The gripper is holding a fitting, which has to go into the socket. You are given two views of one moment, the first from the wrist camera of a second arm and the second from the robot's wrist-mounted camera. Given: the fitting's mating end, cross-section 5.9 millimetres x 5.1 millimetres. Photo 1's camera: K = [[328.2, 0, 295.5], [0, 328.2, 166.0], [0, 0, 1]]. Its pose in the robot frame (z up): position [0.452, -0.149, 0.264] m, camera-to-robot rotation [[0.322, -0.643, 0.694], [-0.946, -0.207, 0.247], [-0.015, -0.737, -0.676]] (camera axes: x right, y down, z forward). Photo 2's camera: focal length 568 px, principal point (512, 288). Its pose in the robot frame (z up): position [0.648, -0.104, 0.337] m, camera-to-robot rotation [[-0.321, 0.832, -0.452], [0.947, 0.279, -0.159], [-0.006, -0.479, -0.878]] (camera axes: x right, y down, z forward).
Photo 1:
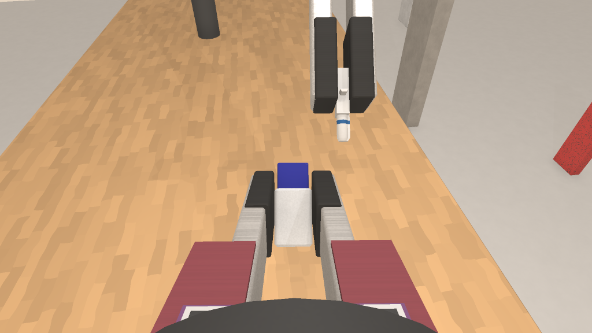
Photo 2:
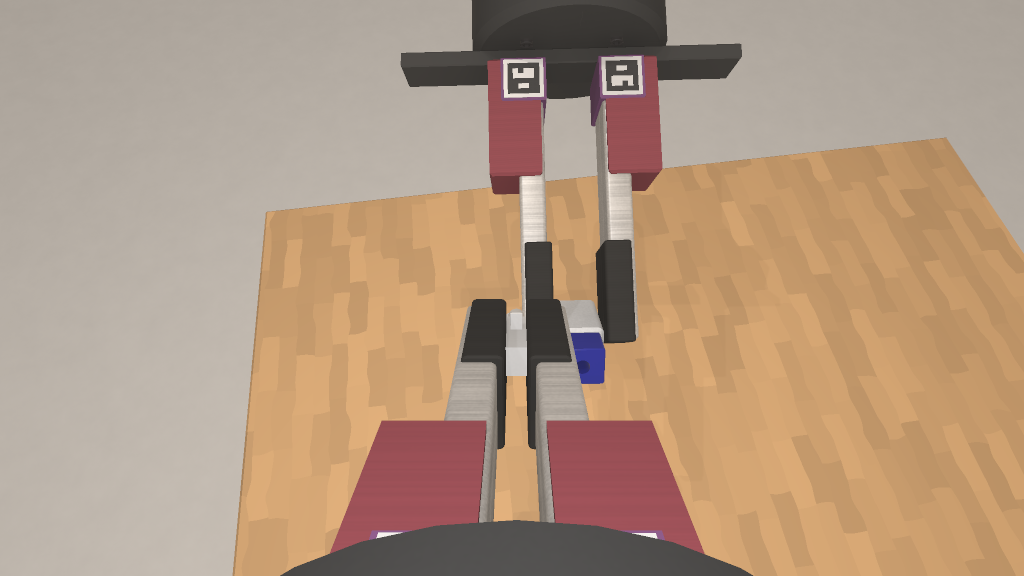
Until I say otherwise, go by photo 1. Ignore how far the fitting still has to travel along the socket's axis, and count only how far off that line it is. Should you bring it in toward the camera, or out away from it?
Out away from it
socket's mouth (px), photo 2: (582, 367)
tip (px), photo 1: (342, 141)
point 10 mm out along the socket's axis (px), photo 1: (292, 146)

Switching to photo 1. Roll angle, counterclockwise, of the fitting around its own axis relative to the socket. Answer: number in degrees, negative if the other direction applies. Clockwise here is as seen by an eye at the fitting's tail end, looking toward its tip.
-1.2

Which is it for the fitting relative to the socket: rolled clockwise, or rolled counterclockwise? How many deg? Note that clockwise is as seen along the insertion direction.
clockwise, 1.2°
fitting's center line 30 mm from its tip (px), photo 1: (341, 78)
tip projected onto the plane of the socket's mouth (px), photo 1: (343, 156)
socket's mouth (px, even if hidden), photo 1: (292, 164)

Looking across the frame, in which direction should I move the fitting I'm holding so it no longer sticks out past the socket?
To the left.

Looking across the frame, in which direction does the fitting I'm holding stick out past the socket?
To the right.
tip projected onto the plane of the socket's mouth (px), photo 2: (516, 305)
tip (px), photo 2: (516, 314)
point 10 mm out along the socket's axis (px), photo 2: (585, 381)
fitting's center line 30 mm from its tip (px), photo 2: (516, 356)

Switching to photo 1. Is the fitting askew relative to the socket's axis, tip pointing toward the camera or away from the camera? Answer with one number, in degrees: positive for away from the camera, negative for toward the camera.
+1.3
